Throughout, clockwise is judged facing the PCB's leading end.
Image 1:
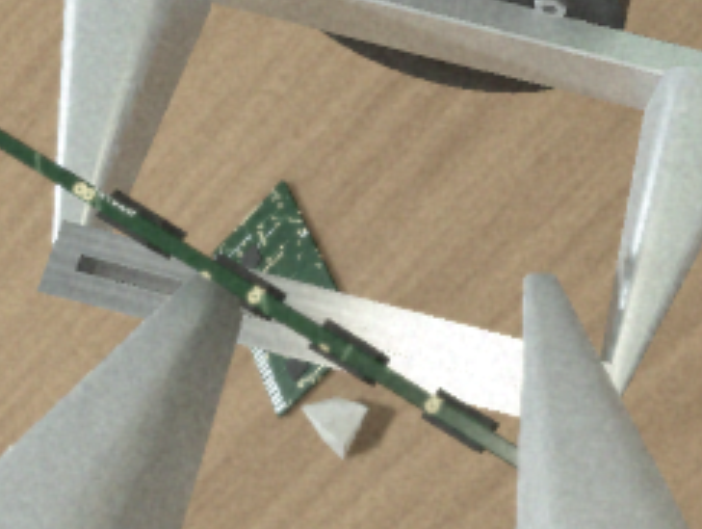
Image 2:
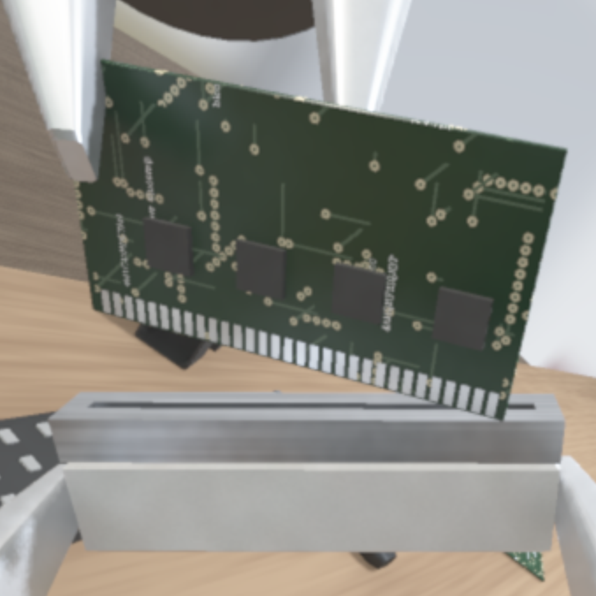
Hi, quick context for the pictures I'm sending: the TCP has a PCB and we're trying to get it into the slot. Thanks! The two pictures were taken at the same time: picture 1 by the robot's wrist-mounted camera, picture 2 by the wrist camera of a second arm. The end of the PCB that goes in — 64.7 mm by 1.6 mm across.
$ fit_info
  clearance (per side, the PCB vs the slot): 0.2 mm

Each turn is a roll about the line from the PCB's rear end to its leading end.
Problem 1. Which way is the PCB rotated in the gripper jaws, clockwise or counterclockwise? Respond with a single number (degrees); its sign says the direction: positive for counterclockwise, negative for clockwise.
30.0
